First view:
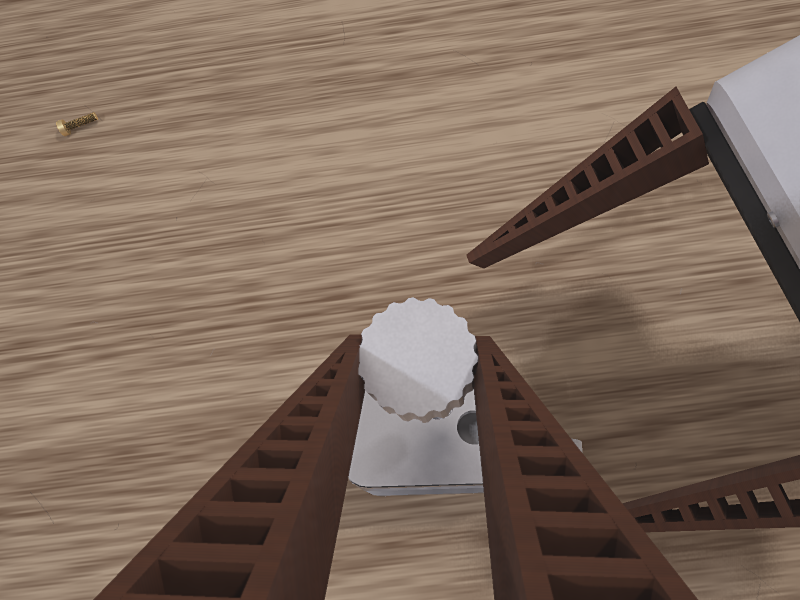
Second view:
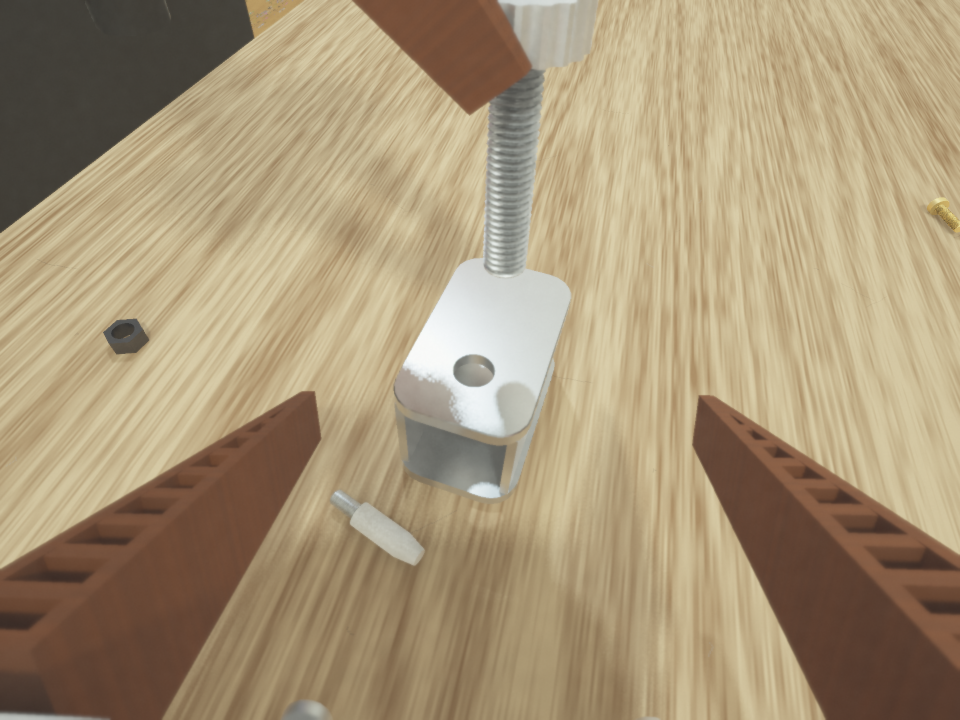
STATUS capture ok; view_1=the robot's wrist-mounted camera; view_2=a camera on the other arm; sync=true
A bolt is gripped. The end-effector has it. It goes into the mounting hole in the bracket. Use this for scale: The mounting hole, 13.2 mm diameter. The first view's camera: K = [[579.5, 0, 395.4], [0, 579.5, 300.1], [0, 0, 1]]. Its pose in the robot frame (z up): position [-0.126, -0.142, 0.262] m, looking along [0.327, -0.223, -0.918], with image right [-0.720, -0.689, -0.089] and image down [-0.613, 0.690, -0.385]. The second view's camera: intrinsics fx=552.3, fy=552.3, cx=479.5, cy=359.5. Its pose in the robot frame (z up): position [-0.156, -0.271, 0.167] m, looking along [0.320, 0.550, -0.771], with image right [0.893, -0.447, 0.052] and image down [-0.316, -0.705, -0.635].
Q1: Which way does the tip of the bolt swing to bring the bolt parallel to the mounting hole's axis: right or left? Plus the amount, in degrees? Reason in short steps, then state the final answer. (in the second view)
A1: Tip at [504, 266]
50 mm back along its center line: [517, 72]
If it were straight, that would be at [525, 79]
The difference has a component of 8.4 px left
At about 4.83 px/mm, that's 8.4 / 4.83 = 1.7 mm
Its top leans asin(1.7 / 50) = 2° that way, so its tip points right
=> 2 degrees left
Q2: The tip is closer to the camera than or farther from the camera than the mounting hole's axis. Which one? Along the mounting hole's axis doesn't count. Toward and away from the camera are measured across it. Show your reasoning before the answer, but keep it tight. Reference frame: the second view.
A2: Tip at [504, 266], mounting hole at [473, 370]
Gap along the axis ≈ 32.1 mm
Pushed straight in, it lands at [495, 342]
Its miss has a component of 29.3 px farther from the camera
Scale that way ≈ 2.45 px/mm
Offset = 29.3 / 2.45 = 12.0 mm
=> Farther
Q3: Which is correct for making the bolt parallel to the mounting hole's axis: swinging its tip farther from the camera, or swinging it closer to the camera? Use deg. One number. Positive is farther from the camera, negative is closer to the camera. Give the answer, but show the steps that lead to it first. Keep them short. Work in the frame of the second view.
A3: Tip at [504, 266]
50 mm back along its center line: [517, 72]
If it were straight, that would be at [525, 79]
The difference has a component of 7.3 px farther from the camera
At about 2.13 px/mm, that's 7.3 / 2.13 = 3.4 mm
Its top leans asin(3.4 / 50) = 4° that way, so its tip points closer to the camera
=> 4
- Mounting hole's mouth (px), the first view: [473, 427]
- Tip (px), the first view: [437, 402]
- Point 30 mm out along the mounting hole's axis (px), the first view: [476, 410]
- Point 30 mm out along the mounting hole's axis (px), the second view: [478, 299]
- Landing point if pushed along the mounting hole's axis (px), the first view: [439, 420]
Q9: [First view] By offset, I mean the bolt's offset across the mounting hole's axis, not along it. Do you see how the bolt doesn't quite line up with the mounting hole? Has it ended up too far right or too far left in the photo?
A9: It's ended up too far left.
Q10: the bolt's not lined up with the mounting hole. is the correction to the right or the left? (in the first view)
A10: to the right
